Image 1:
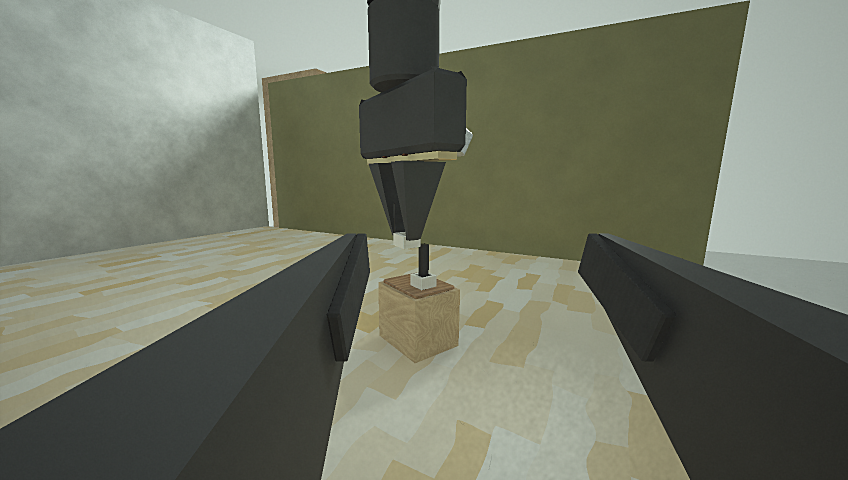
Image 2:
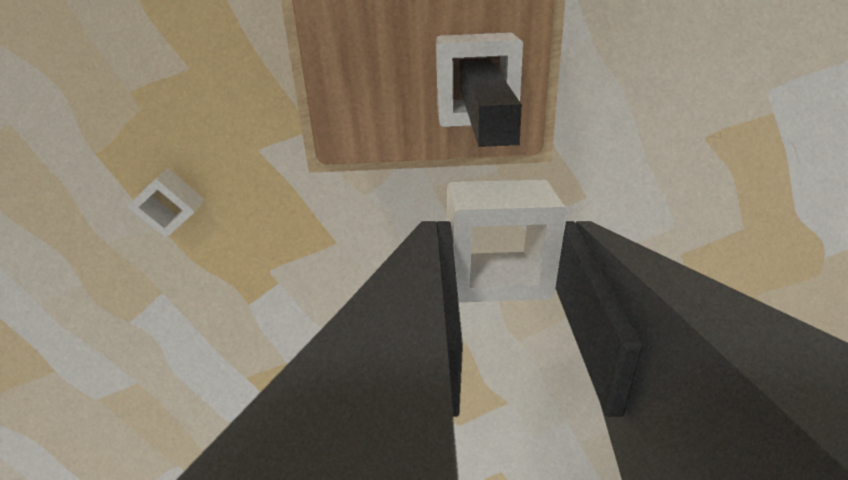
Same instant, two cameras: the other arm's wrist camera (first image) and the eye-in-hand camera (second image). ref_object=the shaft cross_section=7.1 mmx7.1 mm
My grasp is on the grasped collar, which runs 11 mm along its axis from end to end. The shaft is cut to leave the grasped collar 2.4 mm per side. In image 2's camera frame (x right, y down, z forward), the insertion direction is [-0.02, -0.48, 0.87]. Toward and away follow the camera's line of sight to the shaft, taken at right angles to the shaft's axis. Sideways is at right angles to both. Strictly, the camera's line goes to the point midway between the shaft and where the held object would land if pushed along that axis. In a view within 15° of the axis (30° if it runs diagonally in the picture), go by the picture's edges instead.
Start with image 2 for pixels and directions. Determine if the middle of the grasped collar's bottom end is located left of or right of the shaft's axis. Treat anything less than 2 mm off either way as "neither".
left

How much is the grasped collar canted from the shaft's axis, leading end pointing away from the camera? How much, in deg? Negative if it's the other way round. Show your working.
If it were straight, the grasped collar would be seen about 30° from end-on
It's seen about 31° from end-on
Its tail end leans 31 - 30 = 1° away from the camera, so its leading end points toward the camera
=> -1

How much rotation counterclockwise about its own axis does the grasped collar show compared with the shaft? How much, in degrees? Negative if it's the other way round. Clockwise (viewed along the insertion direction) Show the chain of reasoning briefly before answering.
Across its leading end, its midline runs from (446, 226) to (542, 223)
Matched to the shaft, that would run from (446, 228) to (543, 222)
So it's rolled about 2° clockwise
=> -2

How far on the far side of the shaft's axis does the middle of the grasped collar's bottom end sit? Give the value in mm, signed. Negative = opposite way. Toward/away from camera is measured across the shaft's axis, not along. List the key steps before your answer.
Image 2: leading end at (494, 225), shaft at (499, 126)
Image 1: leading end at (406, 245), shaft at (423, 244)
Let g be the gap along the axis, d the offset away from image 2's camera, and s the offset to the right in image 2
s ≈ -6.7 mm
In image 2 it looks 15.7 mm out along the axis: 0.33 g + 0.94 d + 0.11 s = 15.7
In image 1 it looks -1.7 mm out along the axis: 0.98 g - 0.17 d - 0.11 s = -1.7
Solving: g = 0.5 mm, d = 17.3 mm
=> 17.3

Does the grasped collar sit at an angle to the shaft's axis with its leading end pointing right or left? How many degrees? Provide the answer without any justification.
left, 2°

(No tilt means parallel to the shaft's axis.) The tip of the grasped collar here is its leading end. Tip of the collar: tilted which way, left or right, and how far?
2° to the left

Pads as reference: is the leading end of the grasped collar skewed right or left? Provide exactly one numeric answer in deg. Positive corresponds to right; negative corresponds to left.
-3

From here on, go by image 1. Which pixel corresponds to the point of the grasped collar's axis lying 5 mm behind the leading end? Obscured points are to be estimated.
(407, 240)

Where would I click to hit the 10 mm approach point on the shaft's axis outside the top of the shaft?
(423, 233)

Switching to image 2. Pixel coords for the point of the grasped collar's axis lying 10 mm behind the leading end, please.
(505, 253)

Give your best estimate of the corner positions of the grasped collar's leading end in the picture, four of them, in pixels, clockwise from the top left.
(447, 181), (548, 178), (537, 264), (445, 267)

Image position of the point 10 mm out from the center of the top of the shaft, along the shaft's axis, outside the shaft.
(509, 146)

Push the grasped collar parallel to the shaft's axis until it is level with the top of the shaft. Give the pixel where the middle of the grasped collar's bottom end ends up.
(494, 223)

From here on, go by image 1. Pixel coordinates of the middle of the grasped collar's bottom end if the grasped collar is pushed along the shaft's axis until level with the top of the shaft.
(406, 246)
